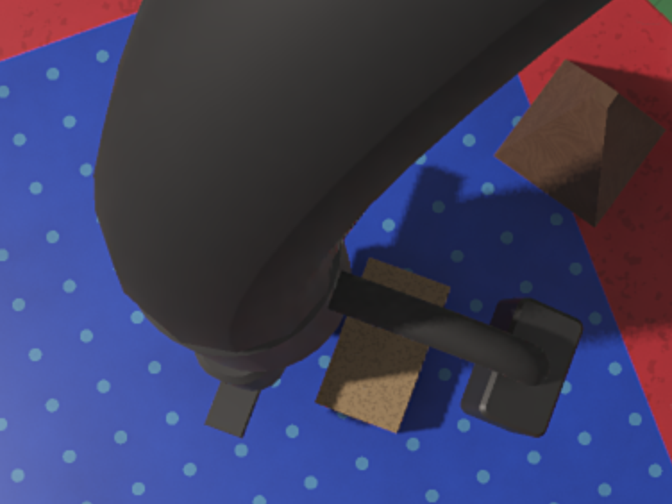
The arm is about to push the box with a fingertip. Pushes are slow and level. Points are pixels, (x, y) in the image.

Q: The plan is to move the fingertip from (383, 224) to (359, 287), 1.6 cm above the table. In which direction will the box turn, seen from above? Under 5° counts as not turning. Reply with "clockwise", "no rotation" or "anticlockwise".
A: anticlockwise
